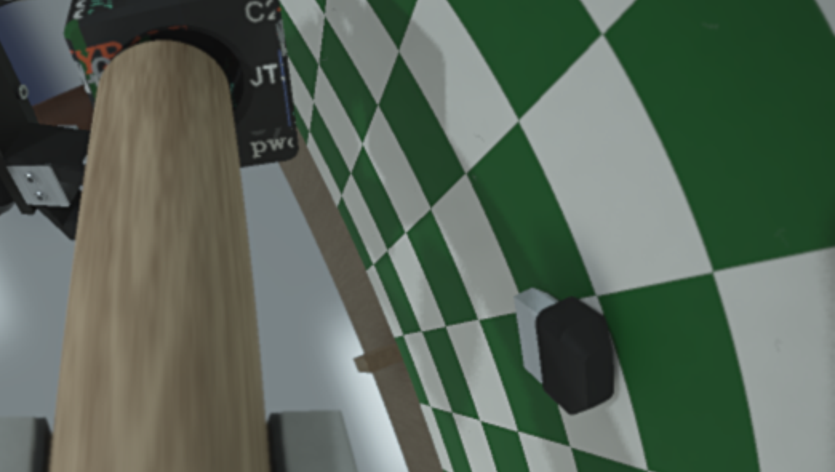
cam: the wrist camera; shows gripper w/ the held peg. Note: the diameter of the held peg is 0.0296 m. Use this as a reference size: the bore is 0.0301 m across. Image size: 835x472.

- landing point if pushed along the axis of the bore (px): (163, 91)
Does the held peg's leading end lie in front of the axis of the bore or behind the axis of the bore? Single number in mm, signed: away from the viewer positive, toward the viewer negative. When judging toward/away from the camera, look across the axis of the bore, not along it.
0
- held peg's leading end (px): (163, 97)
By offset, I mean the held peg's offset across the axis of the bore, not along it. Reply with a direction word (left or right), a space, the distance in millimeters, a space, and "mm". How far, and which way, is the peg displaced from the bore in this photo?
left 4 mm
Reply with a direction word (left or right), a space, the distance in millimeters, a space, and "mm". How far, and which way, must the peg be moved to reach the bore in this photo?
right 4 mm
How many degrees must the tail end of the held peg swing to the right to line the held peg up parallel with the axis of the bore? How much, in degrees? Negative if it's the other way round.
1
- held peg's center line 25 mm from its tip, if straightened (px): (165, 165)
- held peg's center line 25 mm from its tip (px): (162, 165)
